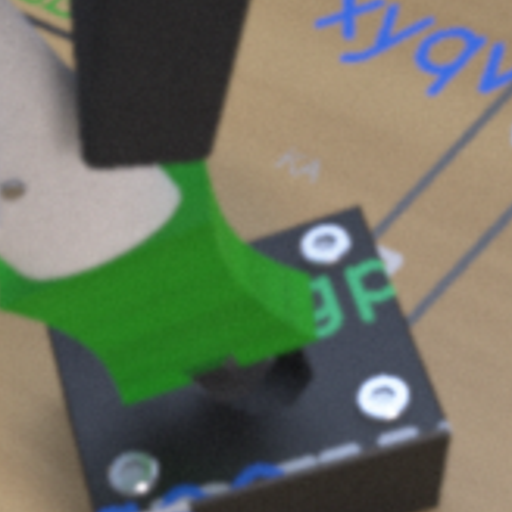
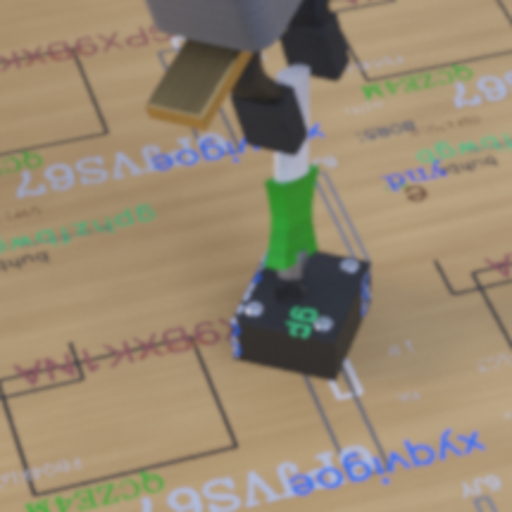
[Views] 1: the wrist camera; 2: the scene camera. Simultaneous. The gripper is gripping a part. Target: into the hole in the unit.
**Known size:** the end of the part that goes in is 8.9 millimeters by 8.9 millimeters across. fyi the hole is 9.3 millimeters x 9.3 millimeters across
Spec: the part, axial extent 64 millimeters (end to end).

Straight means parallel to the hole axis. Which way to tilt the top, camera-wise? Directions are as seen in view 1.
Away from the camera.

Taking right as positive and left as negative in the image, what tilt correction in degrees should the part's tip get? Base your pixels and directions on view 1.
-19°

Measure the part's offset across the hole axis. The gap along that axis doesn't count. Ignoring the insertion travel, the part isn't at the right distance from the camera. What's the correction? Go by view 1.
Move it farther from the camera.

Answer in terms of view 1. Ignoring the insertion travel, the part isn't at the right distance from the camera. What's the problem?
It's too close to the camera.

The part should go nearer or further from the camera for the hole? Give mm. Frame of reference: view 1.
Further, 1 mm.

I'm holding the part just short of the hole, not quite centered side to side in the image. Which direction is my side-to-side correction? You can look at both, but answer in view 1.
Rightward.

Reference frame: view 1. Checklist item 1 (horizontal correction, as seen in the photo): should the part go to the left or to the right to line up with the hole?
Right
